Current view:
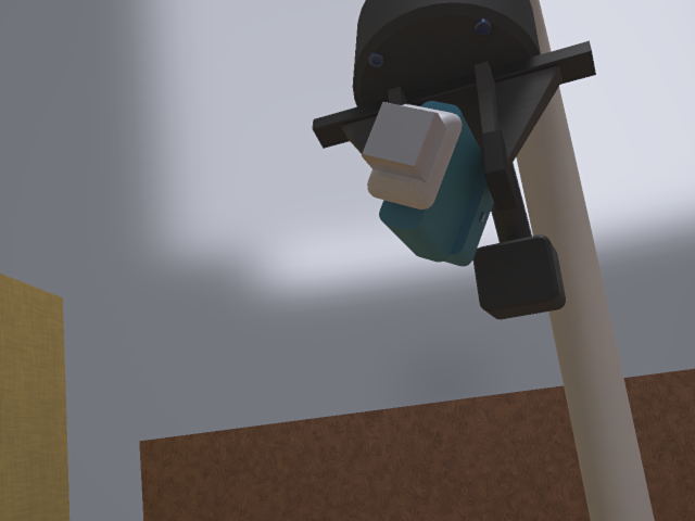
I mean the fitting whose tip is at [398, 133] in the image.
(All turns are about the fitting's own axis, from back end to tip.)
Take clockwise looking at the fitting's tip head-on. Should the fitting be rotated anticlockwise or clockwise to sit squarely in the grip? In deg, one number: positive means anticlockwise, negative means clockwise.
28
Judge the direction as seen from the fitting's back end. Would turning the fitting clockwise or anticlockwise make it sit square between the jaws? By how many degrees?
clockwise, 28°
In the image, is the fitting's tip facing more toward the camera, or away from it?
toward
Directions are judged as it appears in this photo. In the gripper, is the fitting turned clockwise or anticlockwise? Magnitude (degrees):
clockwise, 28°
